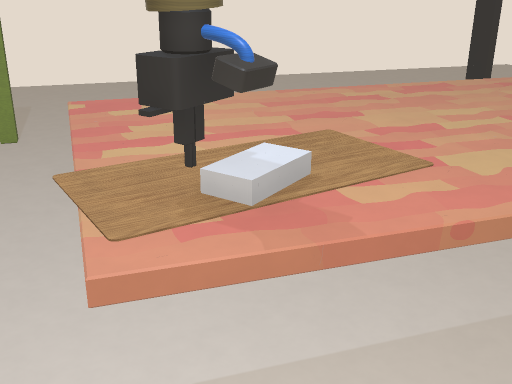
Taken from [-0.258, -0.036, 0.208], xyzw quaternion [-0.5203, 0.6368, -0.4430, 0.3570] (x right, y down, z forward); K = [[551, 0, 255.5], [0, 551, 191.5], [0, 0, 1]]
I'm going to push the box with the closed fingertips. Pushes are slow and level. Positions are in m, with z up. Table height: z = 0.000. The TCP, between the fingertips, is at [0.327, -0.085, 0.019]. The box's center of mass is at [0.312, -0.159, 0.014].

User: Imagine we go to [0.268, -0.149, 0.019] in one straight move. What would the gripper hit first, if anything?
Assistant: The box
